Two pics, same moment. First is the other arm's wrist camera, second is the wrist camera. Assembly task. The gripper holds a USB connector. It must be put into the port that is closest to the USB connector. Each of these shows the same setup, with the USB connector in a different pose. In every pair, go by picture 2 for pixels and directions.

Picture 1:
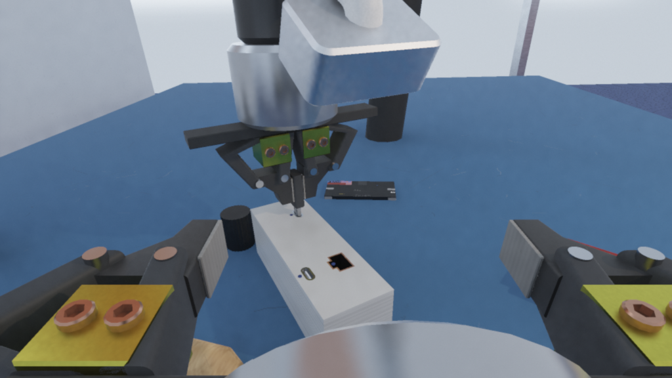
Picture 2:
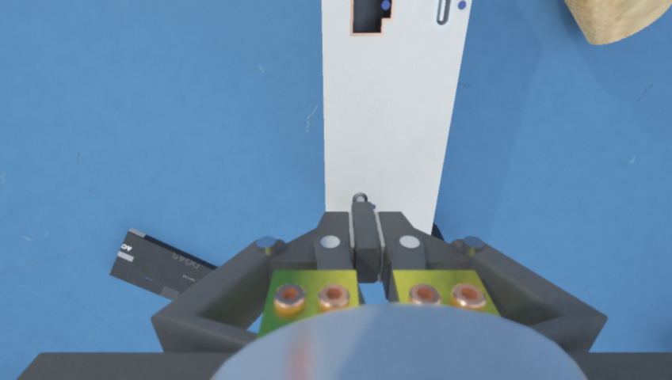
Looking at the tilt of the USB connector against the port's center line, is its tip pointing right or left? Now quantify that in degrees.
0°

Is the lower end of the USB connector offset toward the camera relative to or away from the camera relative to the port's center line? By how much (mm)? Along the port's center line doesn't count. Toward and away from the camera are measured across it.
toward, 0.1 mm

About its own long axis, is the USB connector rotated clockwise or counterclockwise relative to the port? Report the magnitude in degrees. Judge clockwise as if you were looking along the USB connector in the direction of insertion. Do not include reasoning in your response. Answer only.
0°

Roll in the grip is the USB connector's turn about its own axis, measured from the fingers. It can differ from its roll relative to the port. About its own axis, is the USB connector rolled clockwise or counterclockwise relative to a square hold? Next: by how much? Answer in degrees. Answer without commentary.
0°

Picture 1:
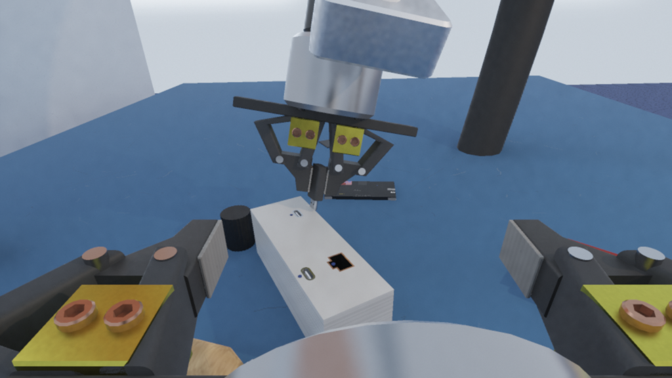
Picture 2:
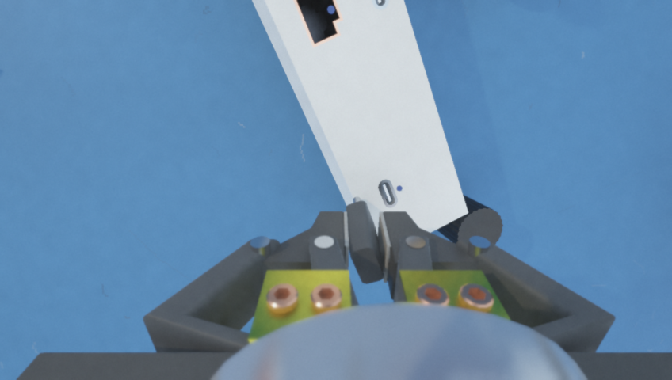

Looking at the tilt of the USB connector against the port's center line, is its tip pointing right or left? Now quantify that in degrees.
right, 12°

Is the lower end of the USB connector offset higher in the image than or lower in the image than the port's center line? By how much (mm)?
lower, 3.3 mm

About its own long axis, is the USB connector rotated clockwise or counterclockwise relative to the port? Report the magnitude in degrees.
clockwise, 2°

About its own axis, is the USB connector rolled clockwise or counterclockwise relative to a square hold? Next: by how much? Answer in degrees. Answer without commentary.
counterclockwise, 20°
